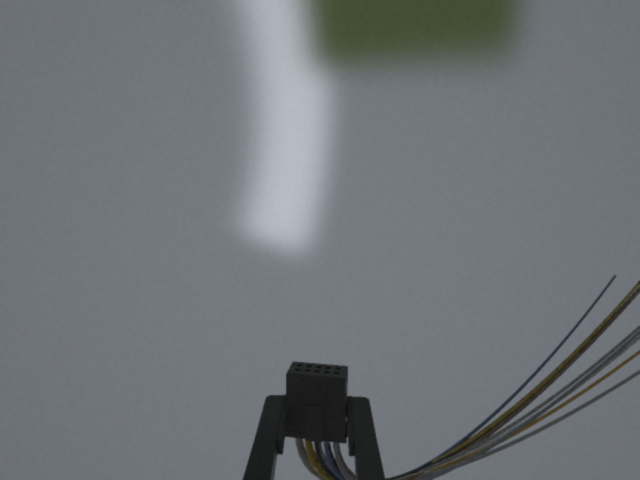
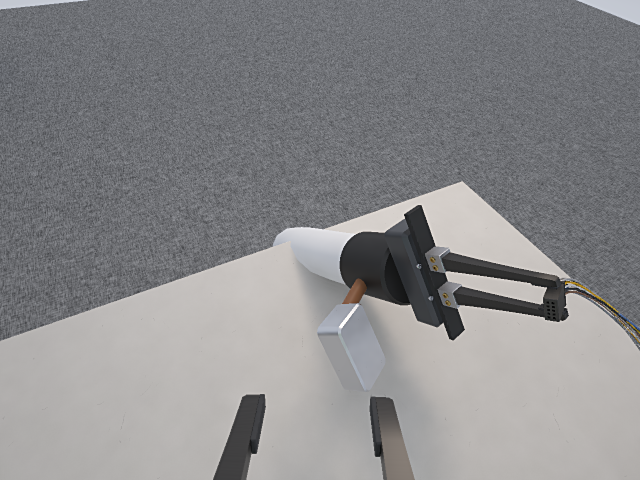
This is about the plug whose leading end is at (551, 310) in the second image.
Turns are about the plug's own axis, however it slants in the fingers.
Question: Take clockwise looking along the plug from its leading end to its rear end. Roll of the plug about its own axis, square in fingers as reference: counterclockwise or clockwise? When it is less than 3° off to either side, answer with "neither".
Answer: Clockwise
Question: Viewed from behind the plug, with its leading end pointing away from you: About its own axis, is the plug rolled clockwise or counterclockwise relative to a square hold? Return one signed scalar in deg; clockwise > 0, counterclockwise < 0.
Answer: -8
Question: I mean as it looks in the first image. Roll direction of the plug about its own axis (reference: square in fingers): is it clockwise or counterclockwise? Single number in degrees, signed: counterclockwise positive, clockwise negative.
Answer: -8
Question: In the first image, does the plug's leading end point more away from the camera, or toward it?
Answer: Toward
